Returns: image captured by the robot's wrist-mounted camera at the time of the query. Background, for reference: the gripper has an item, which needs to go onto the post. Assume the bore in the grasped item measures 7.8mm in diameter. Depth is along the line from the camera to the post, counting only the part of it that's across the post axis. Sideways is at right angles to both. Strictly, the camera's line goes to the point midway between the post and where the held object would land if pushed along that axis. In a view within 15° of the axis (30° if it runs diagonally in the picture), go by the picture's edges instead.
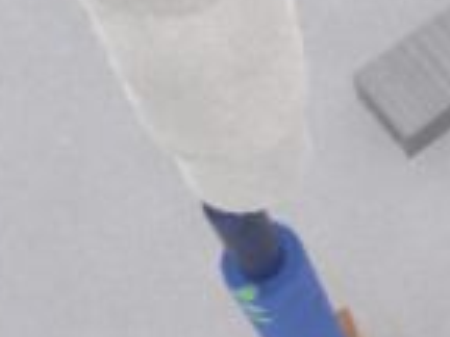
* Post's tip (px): (228, 199)
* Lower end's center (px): (246, 153)
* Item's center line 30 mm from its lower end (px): (206, 39)
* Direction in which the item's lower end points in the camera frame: [-0.05, 0.48, 0.88]
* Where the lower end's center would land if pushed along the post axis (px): (274, 210)
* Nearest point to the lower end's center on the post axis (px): (197, 141)
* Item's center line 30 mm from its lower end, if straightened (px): (189, 37)
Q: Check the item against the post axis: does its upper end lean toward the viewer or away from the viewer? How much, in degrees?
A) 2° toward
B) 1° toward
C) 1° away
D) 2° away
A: A
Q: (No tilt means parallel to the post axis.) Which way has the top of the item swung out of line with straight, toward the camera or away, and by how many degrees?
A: Toward the camera, 2°
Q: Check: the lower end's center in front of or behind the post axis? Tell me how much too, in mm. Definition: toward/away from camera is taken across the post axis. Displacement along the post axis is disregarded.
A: In front, 4 mm
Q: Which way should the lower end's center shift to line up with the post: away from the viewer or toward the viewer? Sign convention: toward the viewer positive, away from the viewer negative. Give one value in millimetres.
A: -4
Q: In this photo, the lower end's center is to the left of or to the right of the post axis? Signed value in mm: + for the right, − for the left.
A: +4
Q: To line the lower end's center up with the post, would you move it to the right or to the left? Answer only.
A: Left
